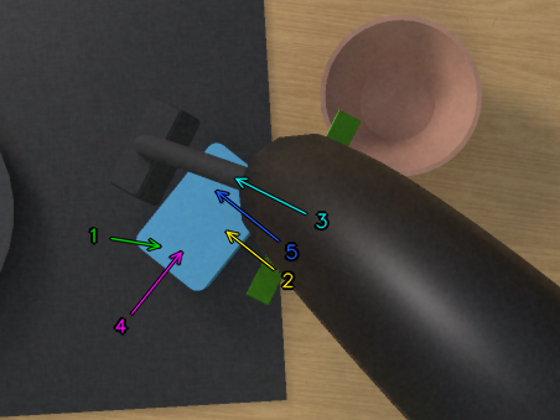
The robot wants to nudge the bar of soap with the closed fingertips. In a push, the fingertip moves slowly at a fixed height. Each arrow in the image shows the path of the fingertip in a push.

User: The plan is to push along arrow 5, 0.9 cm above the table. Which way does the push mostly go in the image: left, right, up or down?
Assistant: left

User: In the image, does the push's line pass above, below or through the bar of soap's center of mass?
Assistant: Above it

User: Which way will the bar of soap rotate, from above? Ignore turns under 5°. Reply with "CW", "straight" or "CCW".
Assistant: CCW
